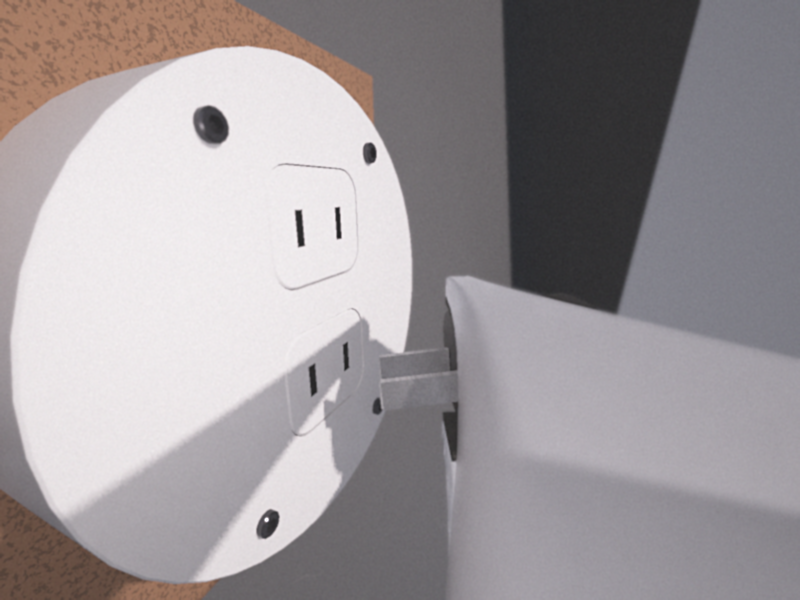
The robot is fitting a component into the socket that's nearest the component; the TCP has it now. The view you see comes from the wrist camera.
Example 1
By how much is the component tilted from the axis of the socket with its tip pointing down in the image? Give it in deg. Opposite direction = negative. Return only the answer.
19

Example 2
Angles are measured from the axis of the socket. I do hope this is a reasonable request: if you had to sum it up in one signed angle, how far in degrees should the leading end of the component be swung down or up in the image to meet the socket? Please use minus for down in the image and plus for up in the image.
+19°

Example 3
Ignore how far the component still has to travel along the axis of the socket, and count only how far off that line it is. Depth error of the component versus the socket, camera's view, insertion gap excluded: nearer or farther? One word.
farther

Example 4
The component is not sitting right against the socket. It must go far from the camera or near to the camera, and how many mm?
Near to the camera, by 3 mm.

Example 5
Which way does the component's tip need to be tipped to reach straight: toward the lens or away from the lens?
Away from the lens, by 24°.

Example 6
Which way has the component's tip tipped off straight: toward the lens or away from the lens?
Toward the lens, by 24°.

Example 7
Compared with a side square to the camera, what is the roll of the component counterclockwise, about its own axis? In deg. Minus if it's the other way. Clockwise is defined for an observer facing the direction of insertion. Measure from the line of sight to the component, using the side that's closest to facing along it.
27

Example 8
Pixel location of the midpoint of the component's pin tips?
[379, 380]

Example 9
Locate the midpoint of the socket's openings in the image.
[330, 367]

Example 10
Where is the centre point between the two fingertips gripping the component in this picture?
[455, 359]

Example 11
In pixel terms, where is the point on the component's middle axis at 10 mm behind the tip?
[424, 375]

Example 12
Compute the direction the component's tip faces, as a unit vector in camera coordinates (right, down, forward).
[-0.99, 0.11, -0.06]

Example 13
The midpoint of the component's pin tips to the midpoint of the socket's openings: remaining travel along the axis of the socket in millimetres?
12 mm

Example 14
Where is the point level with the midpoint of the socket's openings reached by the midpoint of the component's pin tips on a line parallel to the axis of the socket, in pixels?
[336, 371]

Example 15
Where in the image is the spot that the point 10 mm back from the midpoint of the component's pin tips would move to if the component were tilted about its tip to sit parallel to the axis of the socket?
[421, 390]
